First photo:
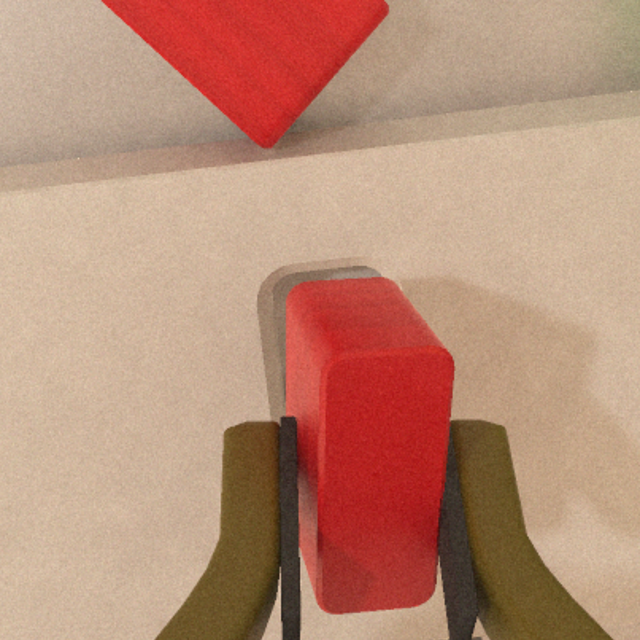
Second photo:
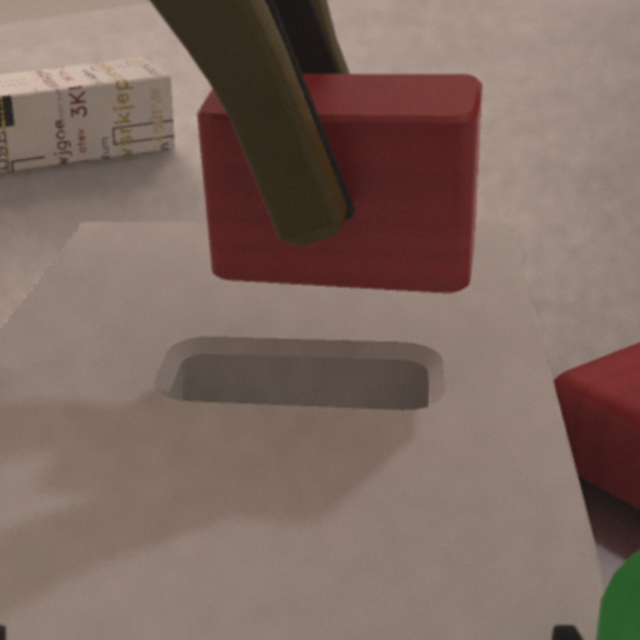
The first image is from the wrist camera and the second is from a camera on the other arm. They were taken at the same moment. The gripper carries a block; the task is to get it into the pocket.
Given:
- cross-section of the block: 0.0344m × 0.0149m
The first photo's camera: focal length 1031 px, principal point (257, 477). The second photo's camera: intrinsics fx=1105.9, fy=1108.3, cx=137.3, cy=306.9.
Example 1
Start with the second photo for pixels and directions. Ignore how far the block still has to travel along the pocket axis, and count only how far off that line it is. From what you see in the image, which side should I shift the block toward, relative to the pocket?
The left

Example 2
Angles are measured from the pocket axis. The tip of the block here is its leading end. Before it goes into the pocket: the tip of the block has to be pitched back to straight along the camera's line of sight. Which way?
Toward the lens

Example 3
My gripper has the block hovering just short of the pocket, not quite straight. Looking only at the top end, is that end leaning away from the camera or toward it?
Toward the camera.

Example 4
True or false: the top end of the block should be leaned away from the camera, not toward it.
True

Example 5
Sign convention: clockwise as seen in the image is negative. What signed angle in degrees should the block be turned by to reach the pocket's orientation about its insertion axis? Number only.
6

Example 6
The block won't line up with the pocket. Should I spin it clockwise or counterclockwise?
Spin it 6° counterclockwise.
